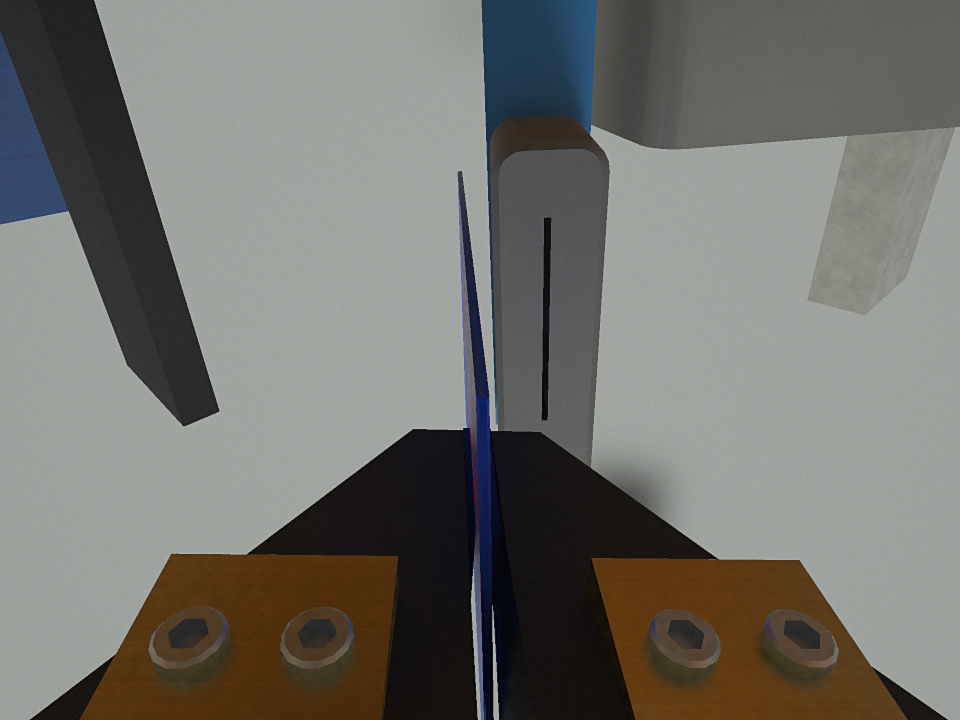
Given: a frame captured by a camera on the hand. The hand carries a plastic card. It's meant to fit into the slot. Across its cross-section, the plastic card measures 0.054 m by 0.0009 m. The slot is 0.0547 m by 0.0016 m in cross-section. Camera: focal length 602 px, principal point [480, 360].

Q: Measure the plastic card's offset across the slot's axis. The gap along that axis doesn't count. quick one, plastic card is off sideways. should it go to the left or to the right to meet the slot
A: to the right
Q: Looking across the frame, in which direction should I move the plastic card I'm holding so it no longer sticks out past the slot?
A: To the right.
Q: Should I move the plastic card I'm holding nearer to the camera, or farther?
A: I should move it farther.
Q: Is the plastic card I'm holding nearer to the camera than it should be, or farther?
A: It's nearer than it should be.
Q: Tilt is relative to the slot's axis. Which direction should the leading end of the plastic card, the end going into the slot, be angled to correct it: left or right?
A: right
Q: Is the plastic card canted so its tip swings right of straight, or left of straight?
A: Left
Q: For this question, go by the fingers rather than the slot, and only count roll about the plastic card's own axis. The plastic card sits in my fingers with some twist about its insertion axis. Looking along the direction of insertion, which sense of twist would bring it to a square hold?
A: Clockwise
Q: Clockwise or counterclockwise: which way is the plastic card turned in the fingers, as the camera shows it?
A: counterclockwise
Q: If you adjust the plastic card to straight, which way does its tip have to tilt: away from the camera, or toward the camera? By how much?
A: Toward the camera, 2 degrees
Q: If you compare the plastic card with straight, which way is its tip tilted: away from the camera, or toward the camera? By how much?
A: Away from the camera, 2 degrees
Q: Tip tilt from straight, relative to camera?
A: 2° away from the camera.
